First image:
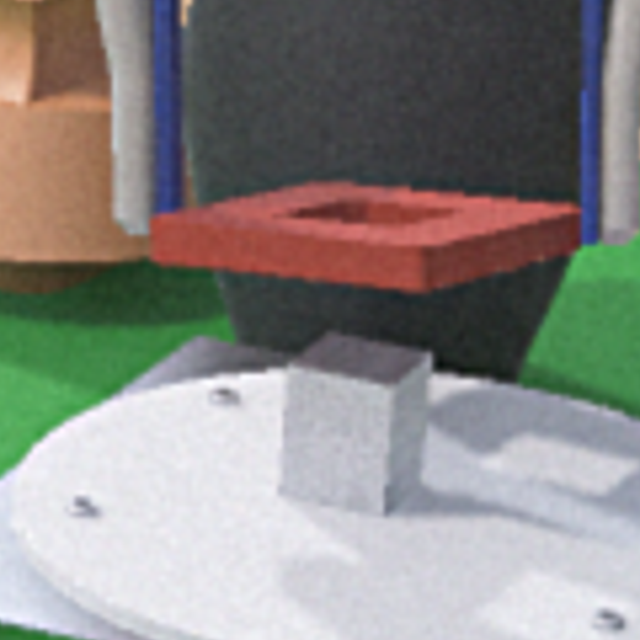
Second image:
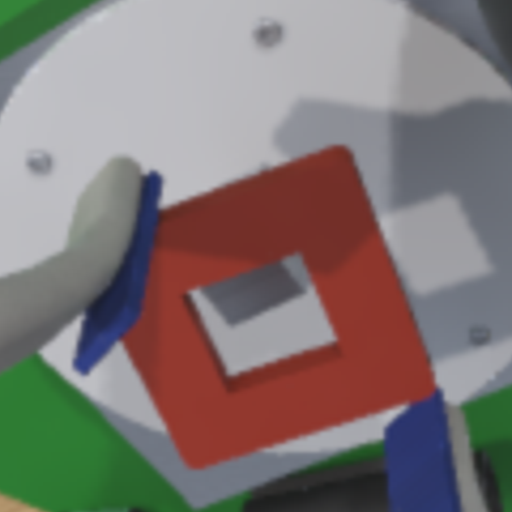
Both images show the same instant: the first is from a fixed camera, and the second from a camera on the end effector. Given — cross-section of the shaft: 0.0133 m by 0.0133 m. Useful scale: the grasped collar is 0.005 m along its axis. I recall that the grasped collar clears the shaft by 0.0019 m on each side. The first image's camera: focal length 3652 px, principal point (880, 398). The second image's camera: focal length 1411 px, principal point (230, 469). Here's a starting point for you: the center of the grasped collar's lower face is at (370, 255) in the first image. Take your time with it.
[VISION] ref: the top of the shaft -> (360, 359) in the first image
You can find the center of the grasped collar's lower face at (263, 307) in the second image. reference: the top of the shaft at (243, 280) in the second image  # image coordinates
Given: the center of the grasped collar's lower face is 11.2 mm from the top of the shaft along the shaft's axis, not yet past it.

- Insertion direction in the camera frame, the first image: [-0.12, 0.93, 0.35]
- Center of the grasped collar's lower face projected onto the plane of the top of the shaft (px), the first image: (363, 343)
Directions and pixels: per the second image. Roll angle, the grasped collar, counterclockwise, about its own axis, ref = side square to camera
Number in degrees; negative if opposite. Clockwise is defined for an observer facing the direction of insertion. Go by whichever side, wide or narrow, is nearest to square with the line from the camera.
23
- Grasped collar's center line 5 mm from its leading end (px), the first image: (370, 213)
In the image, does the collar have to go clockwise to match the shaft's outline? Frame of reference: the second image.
No.
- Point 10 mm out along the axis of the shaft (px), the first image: (366, 280)
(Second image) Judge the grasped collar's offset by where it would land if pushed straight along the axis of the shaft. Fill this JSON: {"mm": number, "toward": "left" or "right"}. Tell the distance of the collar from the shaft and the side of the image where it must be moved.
{"mm": 3.2, "toward": "left"}
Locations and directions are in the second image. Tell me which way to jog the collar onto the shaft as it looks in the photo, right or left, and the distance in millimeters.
Left, 3.2 millimeters
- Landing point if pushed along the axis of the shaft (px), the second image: (268, 257)
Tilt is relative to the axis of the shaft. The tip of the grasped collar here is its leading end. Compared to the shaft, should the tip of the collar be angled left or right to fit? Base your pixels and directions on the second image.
Right.
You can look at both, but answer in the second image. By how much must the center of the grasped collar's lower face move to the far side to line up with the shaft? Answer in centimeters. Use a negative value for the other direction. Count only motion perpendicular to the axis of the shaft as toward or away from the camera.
0.47
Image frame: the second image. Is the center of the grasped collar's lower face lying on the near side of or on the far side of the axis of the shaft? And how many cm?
0.47 cm to the near side
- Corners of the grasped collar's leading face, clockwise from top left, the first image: (144, 261), (321, 222), (586, 249), (425, 292)
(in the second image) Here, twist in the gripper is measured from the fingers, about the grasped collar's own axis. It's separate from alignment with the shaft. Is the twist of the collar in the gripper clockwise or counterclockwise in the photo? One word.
clockwise
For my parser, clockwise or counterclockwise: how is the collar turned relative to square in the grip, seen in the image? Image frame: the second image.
clockwise
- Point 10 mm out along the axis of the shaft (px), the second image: (238, 325)
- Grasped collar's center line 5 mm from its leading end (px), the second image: (262, 326)
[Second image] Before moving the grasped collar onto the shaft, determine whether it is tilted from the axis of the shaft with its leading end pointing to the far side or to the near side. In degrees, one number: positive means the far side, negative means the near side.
10
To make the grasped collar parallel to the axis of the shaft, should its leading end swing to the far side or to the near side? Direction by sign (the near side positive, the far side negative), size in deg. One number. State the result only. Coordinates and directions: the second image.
10
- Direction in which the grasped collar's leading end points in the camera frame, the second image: [0.03, -0.59, 0.81]
